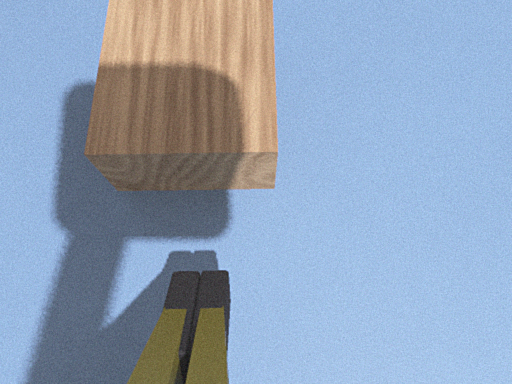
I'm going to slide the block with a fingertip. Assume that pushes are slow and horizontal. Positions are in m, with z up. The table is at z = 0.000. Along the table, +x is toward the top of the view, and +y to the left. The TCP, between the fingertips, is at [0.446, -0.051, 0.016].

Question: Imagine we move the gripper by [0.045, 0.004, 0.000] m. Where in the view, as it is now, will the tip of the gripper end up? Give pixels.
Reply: [194, 116]

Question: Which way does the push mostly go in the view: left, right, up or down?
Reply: up

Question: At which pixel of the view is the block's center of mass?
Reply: [193, 96]

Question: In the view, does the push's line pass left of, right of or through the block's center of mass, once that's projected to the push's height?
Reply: Through it

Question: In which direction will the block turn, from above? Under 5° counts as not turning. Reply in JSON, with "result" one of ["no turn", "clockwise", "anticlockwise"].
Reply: {"result": "no turn"}
